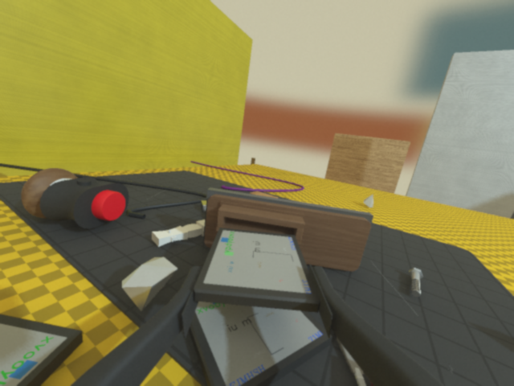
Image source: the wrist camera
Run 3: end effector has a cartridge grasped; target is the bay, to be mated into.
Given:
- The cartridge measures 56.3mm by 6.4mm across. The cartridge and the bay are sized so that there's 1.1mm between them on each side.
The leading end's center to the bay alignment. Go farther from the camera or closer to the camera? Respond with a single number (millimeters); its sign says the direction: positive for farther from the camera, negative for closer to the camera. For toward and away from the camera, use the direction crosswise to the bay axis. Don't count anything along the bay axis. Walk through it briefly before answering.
Leading end at (256,234), bay at (259,227)
Gap along the axis ≈ 9.0 mm
Pushed straight in, it lands at (257,229)
Its miss has a component of 2.7 px farther from the camera
Scale that way ≈ 1.17 px/mm
Offset = 2.7 / 1.17 = 2.3 mm
Answer: -2.3
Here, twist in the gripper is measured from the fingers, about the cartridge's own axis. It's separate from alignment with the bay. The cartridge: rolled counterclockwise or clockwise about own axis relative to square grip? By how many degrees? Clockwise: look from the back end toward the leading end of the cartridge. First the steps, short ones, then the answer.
Across its leading end, its midline runs from (220,231) to (292,238)
Square in the fingers, that would run from (220,234) to (293,234)
So it's rolled about 6° clockwise
Answer: Clockwise, 6°
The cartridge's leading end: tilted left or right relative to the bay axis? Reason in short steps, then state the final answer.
Leading end at (256,234)
50 mm back along its center line: (256,277)
If it were straight, that would be at (250,276)
The difference has a component of 6.3 px right
At about 1.92 px/mm, that's 6.3 / 1.92 = 3.3 mm
Its back end leans asin(3.3 / 50) = 4° that way, so its leading end points left
Answer: Left
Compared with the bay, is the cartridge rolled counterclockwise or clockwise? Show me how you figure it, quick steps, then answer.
Across its leading end, its midline runs from (220,231) to (292,238)
Matched to the bay, that would run from (220,230) to (292,239)
So it's rolled about 2° counterclockwise
Answer: Counterclockwise
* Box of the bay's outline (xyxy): [222, 216, 297, 238]
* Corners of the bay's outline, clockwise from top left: (223,216), (297,228), (295,238), (222,226)
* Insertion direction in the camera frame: [0.07, -0.24, 0.97]
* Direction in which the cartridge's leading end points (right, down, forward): [0.00, -0.25, 0.97]
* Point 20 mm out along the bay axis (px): (258,238)
